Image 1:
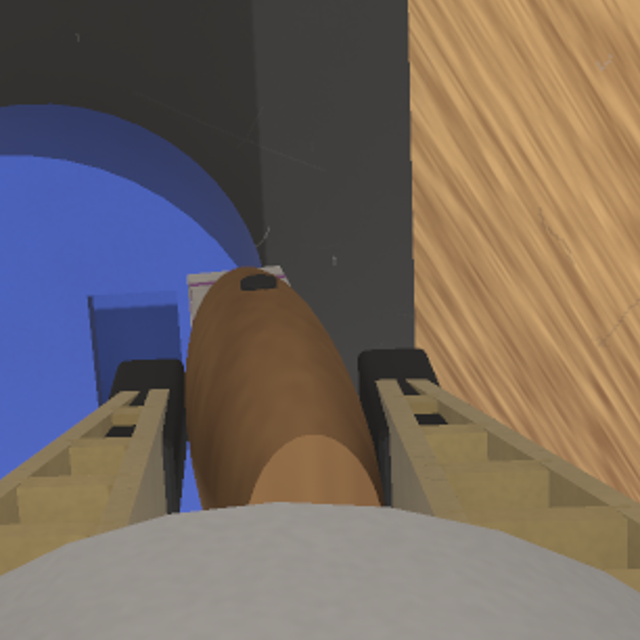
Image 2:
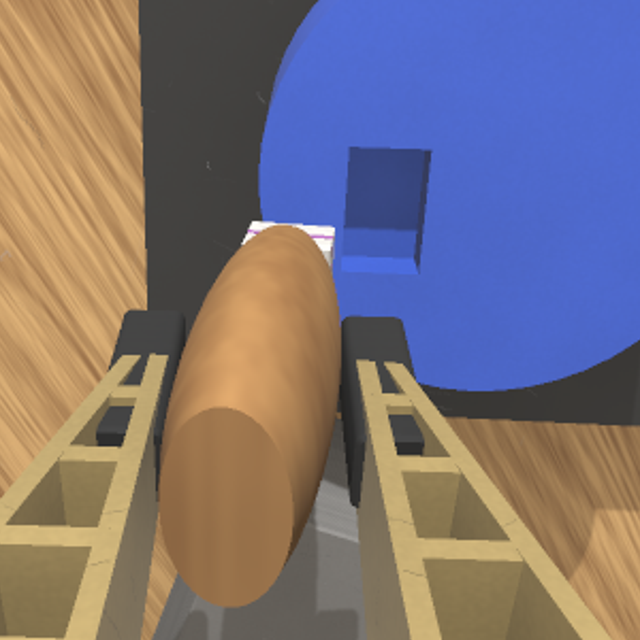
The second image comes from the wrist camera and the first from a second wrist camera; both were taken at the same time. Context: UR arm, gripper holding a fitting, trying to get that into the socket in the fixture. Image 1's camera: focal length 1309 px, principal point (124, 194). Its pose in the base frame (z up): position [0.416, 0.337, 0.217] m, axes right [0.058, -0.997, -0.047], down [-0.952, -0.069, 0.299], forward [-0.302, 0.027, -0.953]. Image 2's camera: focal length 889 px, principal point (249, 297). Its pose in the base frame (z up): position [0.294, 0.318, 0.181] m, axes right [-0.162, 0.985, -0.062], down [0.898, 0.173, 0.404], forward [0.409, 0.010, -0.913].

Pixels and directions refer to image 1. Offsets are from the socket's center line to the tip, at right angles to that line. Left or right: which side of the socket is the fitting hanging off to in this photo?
right
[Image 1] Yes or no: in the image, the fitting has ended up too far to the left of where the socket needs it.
No
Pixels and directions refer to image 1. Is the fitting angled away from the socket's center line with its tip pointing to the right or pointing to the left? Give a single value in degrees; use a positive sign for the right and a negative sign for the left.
-5.7
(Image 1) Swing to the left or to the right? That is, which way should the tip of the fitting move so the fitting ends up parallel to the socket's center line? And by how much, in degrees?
Right, 5.7°
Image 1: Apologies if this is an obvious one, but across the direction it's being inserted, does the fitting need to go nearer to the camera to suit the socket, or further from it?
further
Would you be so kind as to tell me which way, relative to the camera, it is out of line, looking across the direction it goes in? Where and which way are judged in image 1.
Toward the camera
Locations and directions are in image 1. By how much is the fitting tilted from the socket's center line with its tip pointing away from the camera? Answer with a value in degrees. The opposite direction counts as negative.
2.2
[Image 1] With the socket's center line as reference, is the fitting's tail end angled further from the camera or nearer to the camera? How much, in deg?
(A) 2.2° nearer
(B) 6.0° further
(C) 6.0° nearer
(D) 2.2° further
A
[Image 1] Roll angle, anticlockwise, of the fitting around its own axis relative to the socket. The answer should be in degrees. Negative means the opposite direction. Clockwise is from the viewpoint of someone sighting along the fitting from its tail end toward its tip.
0.0
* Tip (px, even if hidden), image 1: (237, 340)
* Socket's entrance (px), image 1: (137, 360)
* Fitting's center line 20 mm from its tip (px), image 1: (260, 403)
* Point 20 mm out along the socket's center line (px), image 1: (132, 425)
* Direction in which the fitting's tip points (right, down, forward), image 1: [-0.05, -0.26, 0.96]
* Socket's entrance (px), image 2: (384, 212)
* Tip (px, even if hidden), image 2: (291, 284)
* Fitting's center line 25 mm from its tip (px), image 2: (267, 366)
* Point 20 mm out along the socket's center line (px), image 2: (396, 258)
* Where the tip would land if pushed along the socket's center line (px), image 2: (293, 254)
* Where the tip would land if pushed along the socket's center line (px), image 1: (234, 304)
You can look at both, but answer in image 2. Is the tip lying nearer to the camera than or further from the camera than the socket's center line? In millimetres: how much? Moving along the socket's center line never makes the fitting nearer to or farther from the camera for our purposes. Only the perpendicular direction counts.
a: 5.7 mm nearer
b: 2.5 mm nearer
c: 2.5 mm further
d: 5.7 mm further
d
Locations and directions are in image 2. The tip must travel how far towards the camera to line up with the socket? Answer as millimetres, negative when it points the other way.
5.7
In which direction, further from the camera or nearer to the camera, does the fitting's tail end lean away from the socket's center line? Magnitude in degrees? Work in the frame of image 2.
Further, 1.0°
